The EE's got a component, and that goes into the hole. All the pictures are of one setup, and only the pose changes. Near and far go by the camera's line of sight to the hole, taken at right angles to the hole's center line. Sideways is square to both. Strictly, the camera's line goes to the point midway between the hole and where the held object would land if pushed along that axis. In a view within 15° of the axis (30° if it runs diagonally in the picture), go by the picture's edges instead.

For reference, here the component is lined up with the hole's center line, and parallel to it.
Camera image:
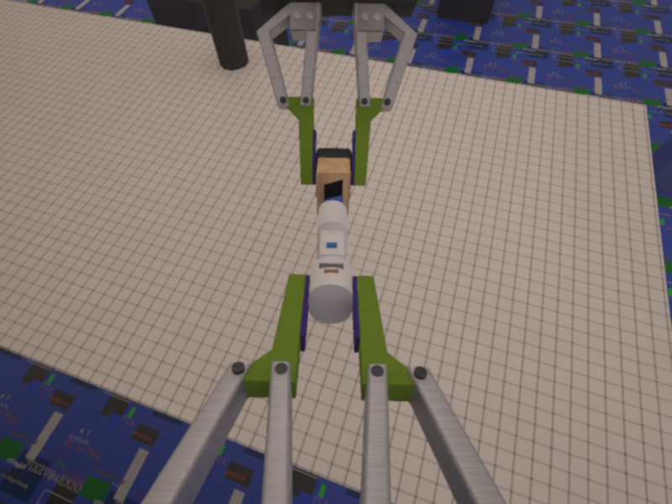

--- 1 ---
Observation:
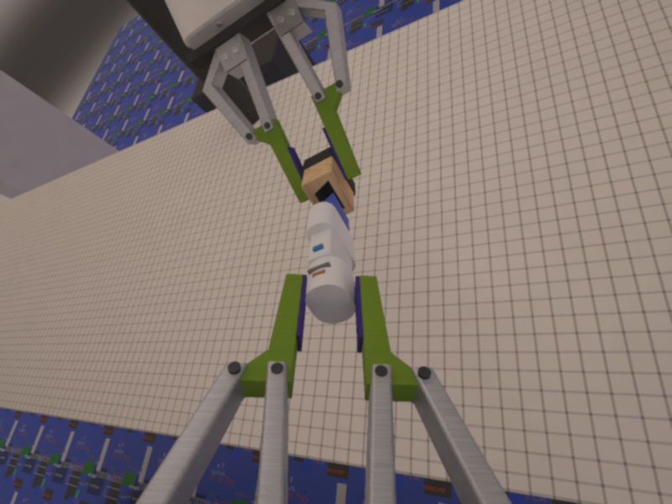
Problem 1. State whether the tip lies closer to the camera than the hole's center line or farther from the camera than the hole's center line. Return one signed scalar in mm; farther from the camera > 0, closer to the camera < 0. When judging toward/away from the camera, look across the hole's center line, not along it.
3.2

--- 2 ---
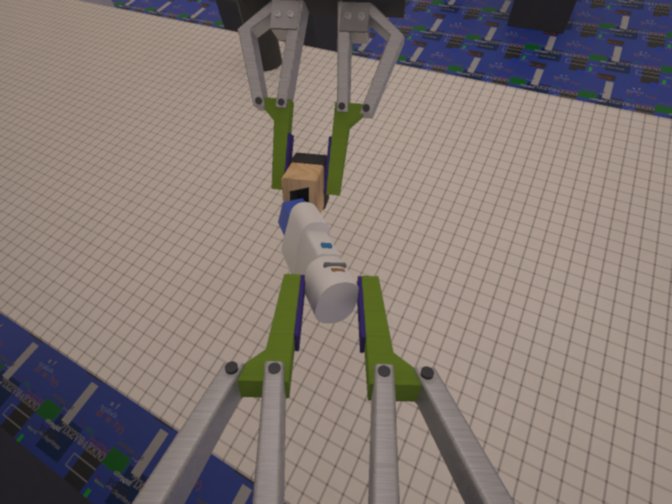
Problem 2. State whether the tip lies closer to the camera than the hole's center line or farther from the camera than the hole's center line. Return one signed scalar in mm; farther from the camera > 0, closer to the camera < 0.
4.2
